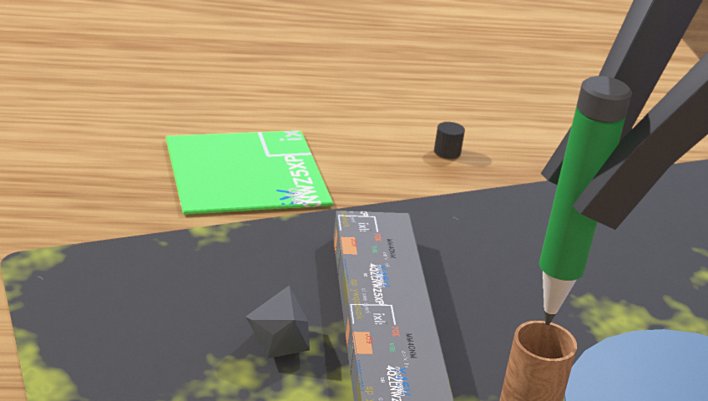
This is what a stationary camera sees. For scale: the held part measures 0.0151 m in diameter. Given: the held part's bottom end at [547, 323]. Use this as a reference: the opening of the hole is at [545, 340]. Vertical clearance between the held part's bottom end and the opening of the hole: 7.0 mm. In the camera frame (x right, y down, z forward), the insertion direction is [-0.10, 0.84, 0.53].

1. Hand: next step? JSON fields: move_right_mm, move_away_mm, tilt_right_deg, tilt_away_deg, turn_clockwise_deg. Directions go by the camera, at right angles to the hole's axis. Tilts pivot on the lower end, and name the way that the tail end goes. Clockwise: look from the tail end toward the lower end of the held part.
{"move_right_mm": 0.8, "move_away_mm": -0.1, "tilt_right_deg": 0, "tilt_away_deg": 0, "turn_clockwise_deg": 0}
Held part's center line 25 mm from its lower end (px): [562, 265]
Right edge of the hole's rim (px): [573, 347]
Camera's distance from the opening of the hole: 38.1 cm
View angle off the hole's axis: 53°
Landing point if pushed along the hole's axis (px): [543, 339]
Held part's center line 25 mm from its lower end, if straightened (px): [561, 265]
